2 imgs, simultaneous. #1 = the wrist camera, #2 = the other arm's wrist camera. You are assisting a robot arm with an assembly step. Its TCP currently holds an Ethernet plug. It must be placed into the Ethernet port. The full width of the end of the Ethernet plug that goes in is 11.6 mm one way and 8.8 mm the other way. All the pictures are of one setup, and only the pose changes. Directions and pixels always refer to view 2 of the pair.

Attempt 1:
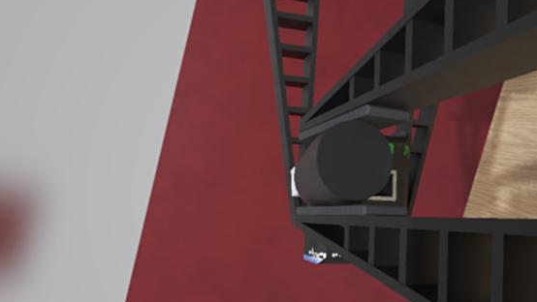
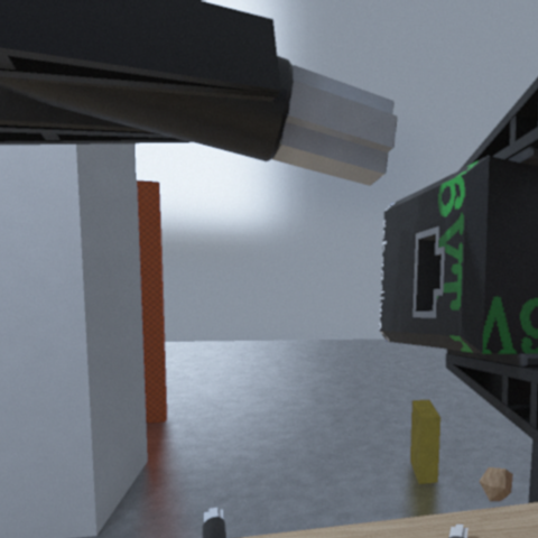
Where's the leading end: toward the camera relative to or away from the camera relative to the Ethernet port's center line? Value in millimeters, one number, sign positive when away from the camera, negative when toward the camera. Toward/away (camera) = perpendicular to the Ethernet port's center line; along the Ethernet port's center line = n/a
+5.3

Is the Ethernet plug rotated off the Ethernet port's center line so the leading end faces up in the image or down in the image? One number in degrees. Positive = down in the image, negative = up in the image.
+6

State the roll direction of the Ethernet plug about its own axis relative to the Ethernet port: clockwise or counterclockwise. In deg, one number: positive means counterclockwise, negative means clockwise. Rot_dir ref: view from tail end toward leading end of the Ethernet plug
+4
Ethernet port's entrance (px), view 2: (425,273)
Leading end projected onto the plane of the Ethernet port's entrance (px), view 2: (427,153)

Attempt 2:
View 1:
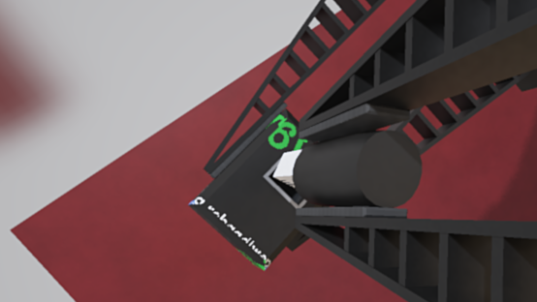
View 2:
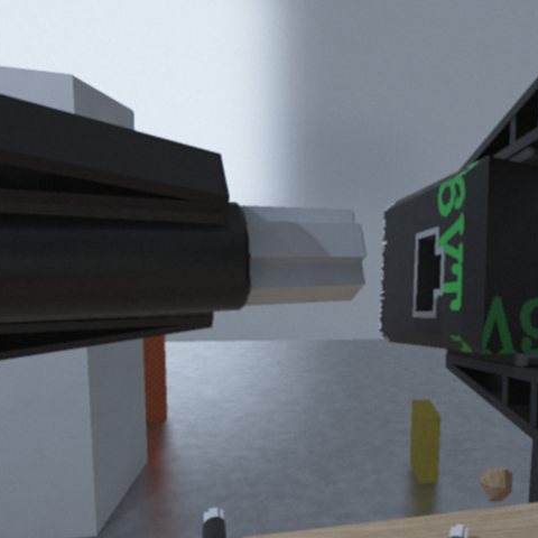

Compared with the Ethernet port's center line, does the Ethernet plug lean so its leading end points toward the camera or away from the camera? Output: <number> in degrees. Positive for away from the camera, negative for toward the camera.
+2

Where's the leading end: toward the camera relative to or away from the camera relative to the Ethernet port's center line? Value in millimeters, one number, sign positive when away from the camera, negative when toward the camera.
+0.3

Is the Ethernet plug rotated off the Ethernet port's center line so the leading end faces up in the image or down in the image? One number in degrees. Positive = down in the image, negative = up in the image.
-6

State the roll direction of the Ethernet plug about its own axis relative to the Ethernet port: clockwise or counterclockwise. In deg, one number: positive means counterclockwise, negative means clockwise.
+18
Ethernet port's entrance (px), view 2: (425,273)
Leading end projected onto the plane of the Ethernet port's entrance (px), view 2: (425,262)

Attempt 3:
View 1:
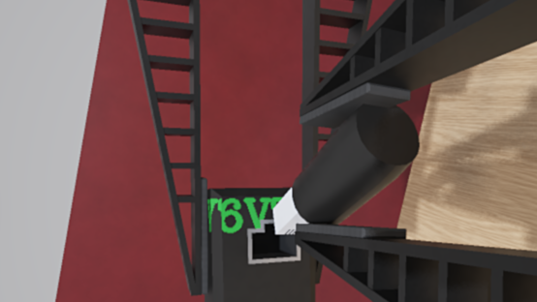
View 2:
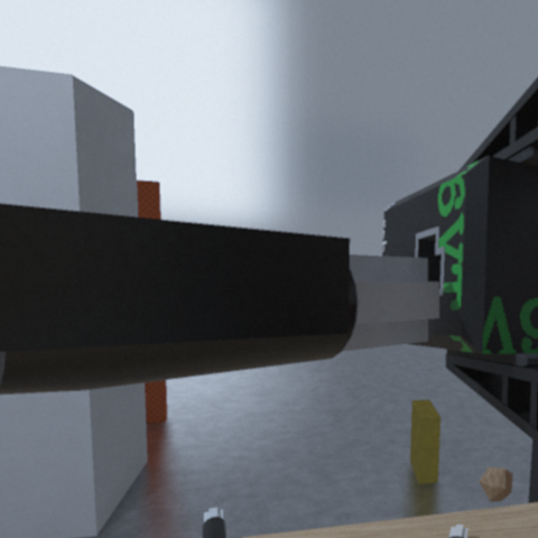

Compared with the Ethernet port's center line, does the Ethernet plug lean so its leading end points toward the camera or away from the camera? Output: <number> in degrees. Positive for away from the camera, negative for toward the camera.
+21

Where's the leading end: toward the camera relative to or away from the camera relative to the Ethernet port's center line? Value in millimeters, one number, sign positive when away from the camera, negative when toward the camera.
-6.1

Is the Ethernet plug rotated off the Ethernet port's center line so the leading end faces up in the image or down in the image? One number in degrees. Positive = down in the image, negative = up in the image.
-3

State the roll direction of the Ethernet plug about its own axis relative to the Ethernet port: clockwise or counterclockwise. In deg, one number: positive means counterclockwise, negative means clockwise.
-1
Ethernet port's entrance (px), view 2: (425,273)
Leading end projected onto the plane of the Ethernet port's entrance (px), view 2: (440,301)

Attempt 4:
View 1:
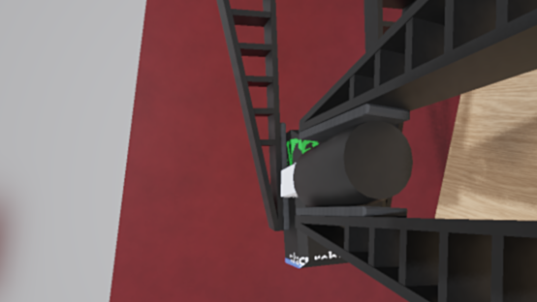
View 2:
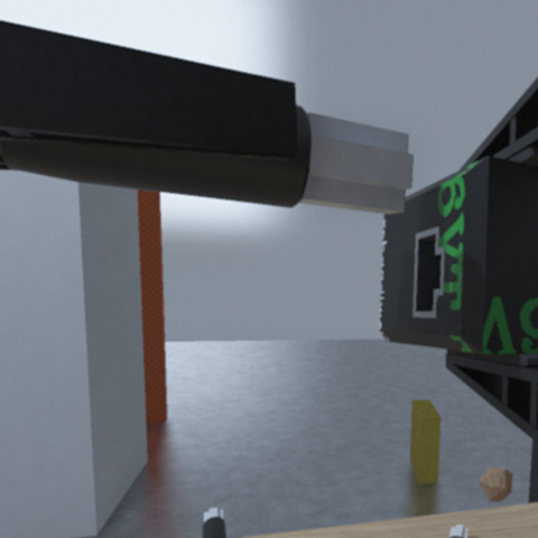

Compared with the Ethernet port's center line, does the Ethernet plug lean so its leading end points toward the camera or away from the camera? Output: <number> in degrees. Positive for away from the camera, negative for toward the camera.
+2

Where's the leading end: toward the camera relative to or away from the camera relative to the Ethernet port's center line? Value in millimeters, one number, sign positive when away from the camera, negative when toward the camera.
+3.4

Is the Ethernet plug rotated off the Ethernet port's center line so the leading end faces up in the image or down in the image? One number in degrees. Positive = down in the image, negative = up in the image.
-1

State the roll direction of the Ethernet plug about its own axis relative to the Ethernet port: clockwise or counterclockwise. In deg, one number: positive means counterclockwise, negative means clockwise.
-6
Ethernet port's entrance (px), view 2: (425,273)
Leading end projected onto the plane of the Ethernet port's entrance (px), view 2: (427,180)

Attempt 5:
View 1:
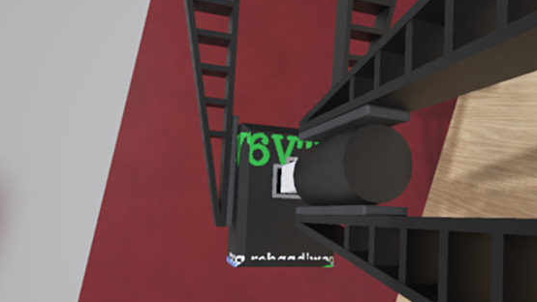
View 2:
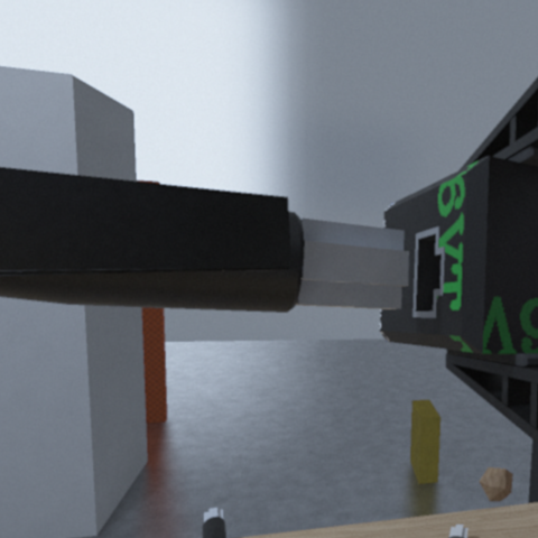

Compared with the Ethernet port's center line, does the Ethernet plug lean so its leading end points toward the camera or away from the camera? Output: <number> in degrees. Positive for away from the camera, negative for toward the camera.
0

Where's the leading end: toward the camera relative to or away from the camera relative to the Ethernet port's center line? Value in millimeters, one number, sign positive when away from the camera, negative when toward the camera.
0.0

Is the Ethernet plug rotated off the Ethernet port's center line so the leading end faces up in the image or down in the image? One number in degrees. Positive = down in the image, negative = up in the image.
0

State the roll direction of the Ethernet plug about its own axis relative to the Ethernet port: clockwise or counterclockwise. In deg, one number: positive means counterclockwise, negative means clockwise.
0
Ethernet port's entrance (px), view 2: (425,273)
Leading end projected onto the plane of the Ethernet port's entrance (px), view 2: (425,273)

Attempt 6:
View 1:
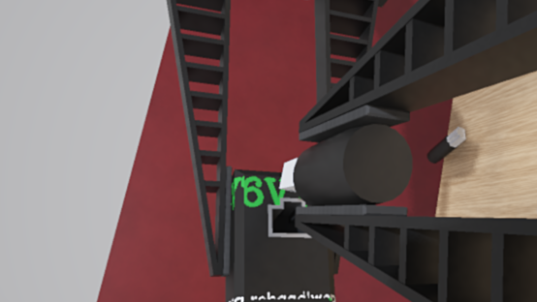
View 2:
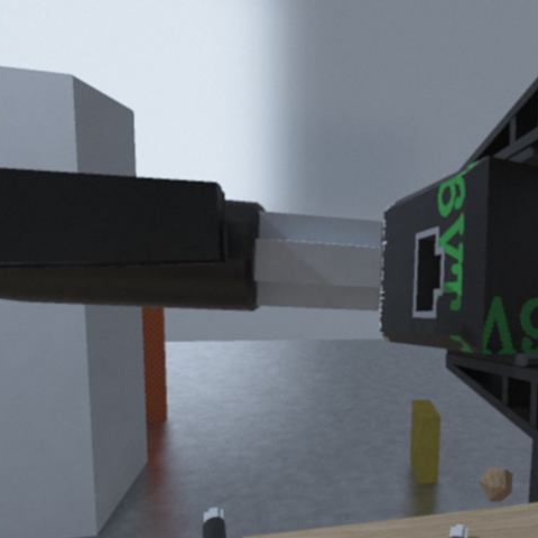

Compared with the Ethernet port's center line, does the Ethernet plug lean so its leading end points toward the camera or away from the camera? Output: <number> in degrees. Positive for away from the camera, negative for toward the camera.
-16

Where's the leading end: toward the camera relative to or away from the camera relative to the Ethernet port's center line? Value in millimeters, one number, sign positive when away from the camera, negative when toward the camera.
-8.0

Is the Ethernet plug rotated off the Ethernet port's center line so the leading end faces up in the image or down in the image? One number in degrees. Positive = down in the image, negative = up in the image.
-1

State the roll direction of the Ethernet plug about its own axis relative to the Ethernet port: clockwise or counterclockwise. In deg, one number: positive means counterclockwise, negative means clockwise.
-9
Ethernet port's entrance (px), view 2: (425,273)
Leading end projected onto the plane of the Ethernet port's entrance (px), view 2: (448,271)
